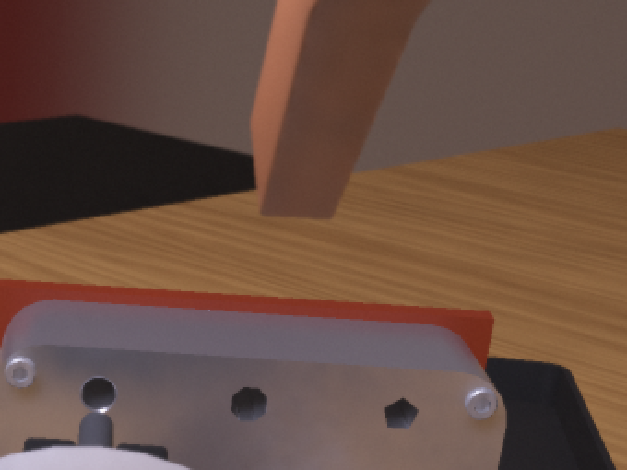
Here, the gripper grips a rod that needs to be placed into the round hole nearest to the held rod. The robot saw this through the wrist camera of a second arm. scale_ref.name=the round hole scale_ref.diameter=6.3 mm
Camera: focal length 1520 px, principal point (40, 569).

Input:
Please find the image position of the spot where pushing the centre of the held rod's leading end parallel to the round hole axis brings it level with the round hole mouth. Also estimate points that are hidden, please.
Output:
(98, 394)

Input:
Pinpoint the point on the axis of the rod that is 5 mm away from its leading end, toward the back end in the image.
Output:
(95, 438)

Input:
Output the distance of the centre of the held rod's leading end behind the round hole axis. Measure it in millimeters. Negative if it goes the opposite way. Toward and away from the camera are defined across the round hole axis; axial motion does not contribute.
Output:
0.0

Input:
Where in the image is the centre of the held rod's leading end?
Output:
(96, 427)

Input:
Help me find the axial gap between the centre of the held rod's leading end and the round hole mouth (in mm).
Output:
17.5 mm

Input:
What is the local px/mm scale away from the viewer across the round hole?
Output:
5.1

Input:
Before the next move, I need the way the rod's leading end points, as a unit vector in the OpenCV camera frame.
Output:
[0.05, -0.44, 0.90]

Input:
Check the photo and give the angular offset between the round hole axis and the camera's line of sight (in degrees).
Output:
19°

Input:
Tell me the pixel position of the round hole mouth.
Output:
(98, 394)

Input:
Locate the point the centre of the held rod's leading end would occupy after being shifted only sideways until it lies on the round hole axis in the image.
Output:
(96, 427)
